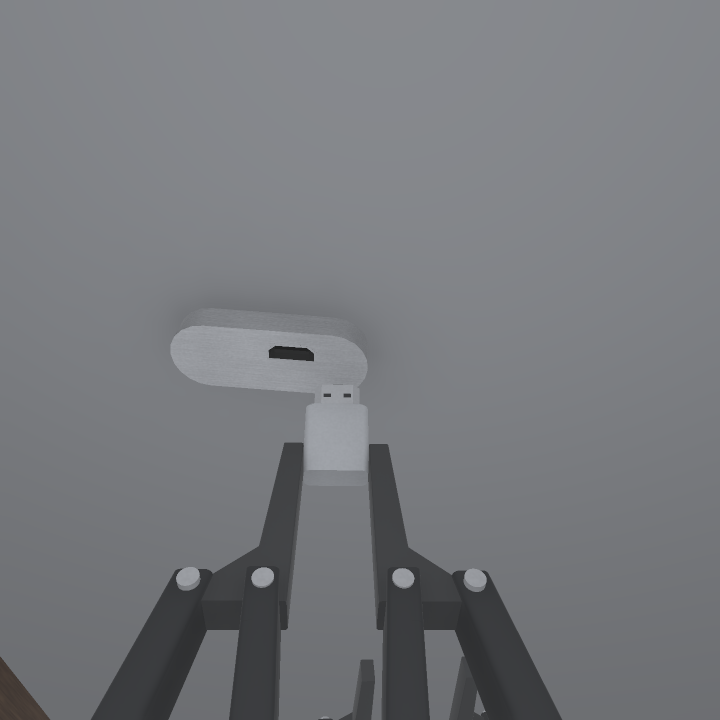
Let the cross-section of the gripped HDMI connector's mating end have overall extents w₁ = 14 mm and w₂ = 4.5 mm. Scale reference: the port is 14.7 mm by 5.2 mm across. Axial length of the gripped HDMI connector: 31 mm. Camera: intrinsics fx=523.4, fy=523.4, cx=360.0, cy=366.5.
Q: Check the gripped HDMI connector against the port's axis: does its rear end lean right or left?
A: right
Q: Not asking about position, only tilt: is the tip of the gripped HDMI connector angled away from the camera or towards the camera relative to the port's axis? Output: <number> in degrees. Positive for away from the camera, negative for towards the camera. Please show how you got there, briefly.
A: Tip at (337, 388)
30 mm back along its center line: (335, 474)
If it were straight, that would be at (329, 459)
The difference has a component of 16.0 px away from the camera
At about 2.39 px/mm, that's 16.0 / 2.39 = 6.7 mm
Its rear end leans asin(6.7 / 30) = 13° that way, so its tip points towards the camera
So: -13
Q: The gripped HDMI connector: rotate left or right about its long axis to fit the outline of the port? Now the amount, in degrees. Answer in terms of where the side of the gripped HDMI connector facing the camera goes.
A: right, 1°
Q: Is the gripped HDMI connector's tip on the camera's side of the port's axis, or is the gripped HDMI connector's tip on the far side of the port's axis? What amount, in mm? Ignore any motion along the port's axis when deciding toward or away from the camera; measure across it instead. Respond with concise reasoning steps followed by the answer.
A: Tip at (337, 388), port at (291, 353)
Gap along the axis ≈ 8.2 mm
Pushed straight in, it lands at (339, 372)
Its miss has a component of 10.4 px away from the camera
Scale that way ≈ 2.39 px/mm
Offset = 10.4 / 2.39 = 4.4 mm
So: far side, 4.4 mm
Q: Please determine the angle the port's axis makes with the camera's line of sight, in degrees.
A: 38°
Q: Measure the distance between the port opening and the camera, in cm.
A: 17.0 cm
